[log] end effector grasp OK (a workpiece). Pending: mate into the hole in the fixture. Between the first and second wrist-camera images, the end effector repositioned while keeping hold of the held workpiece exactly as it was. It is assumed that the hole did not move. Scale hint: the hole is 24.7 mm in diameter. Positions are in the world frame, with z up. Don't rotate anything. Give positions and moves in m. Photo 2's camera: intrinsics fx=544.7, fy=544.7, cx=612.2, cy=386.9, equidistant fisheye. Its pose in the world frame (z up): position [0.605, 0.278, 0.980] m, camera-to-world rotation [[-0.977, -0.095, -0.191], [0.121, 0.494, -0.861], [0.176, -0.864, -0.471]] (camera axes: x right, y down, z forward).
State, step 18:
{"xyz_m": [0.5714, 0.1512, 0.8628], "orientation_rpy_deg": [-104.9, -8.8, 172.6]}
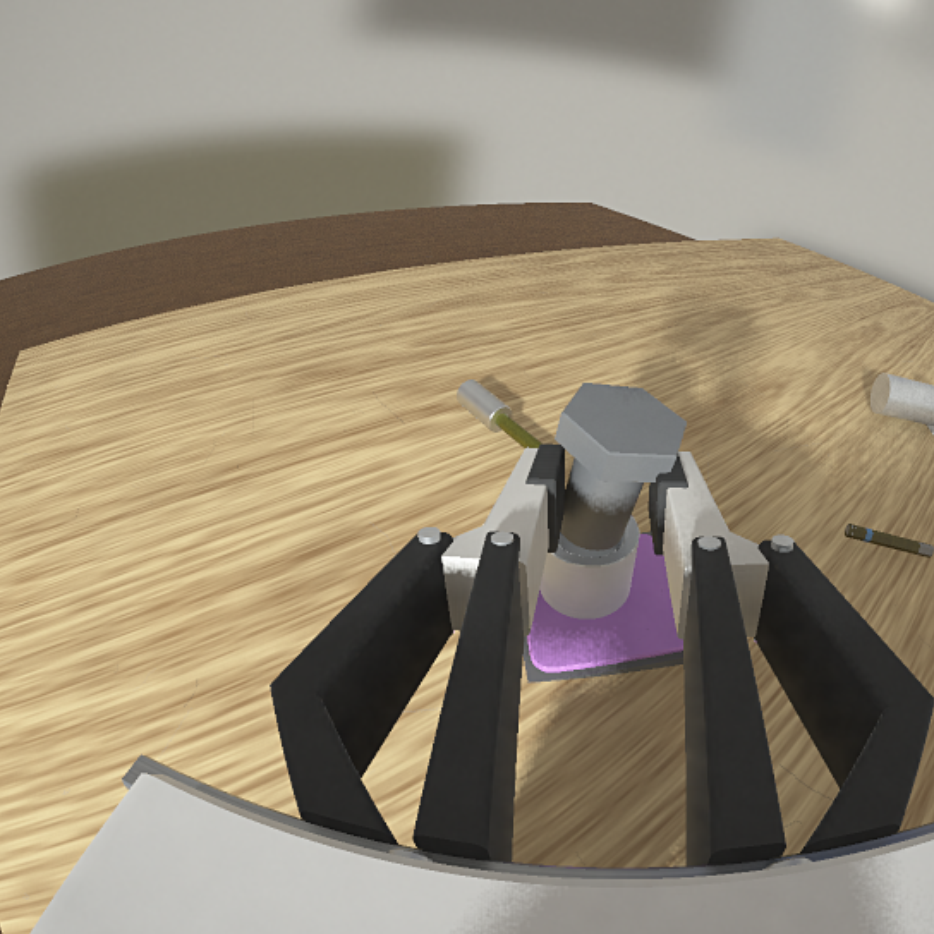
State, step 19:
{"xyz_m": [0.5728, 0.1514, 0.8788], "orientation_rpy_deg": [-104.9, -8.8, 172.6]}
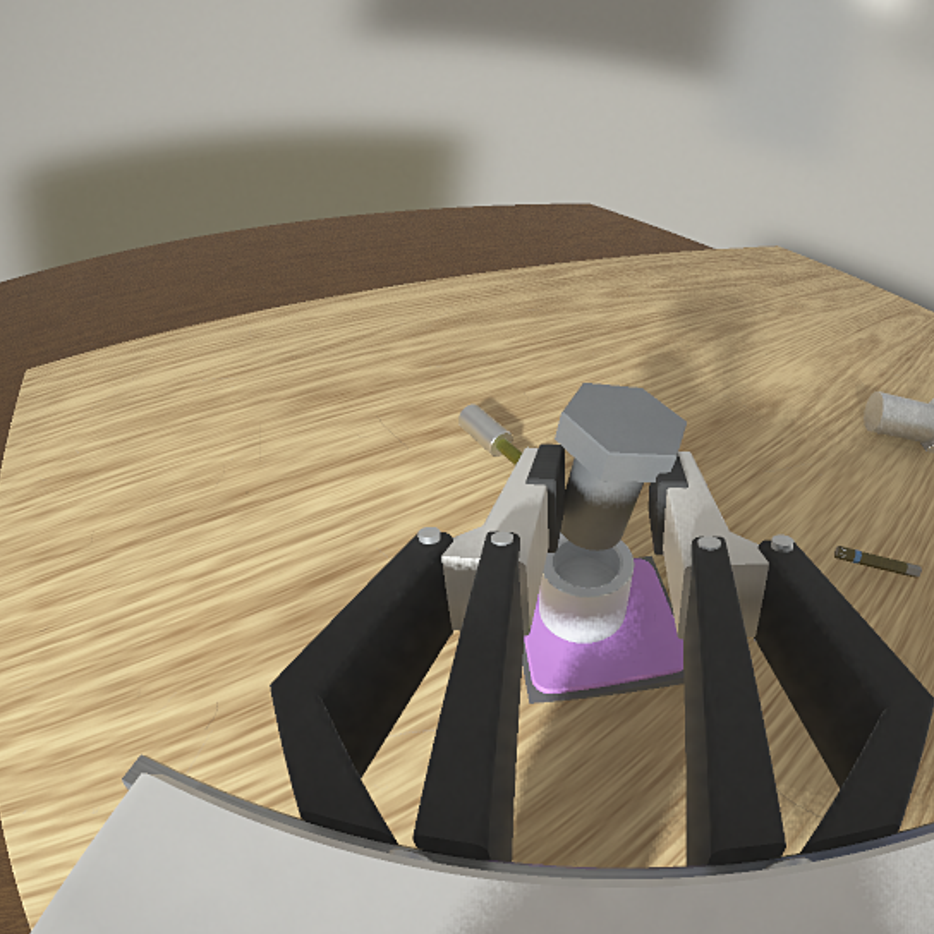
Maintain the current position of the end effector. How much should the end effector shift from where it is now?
[0.0000, 0.0000, 0.0000]

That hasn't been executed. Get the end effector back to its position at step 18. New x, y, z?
[0.5714, 0.1512, 0.8628]
